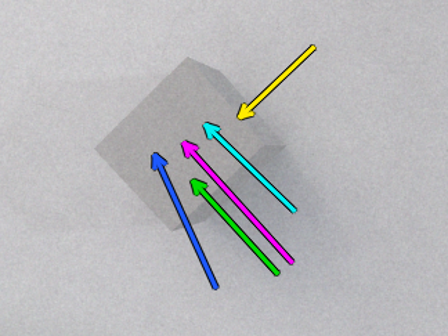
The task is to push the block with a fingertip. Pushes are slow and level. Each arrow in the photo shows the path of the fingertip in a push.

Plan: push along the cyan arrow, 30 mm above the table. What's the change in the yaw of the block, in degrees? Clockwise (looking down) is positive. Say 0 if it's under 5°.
-46
